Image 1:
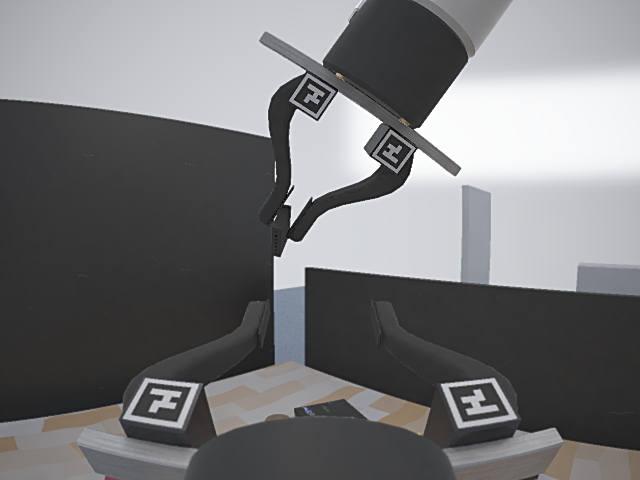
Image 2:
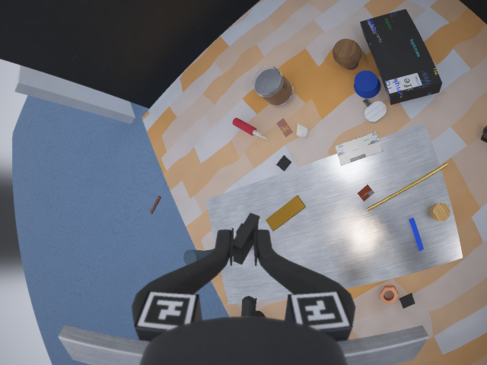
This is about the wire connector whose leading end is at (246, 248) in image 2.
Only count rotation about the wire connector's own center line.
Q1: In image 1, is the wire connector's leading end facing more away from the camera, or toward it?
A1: toward

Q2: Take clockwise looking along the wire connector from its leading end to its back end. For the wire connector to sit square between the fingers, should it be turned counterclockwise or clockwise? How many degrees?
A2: clockwise, 25.6°
